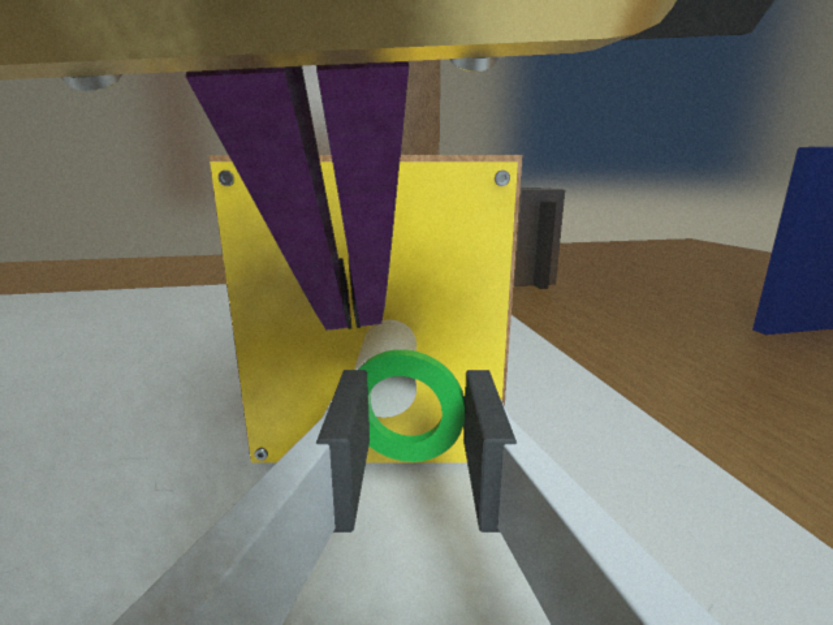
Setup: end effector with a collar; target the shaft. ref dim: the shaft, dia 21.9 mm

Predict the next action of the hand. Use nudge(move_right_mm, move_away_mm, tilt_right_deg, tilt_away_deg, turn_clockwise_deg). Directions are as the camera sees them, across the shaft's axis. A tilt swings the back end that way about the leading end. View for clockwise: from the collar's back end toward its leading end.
nudge(-8.0, -2.9, 11, -2, 0)
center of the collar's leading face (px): (406, 403)
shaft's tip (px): (383, 387)
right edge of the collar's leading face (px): (465, 414)
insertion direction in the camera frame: [0.00, -0.30, 0.95]
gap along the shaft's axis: 4 mm
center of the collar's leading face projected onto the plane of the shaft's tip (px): (406, 397)
